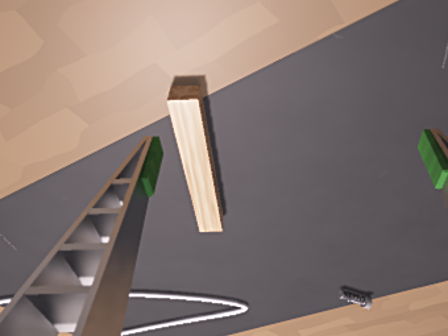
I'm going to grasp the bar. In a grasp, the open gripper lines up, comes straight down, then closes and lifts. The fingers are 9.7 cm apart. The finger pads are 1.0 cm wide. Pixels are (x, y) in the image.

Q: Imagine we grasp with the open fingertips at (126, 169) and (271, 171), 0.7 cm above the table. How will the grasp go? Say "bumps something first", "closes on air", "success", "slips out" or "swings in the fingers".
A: success
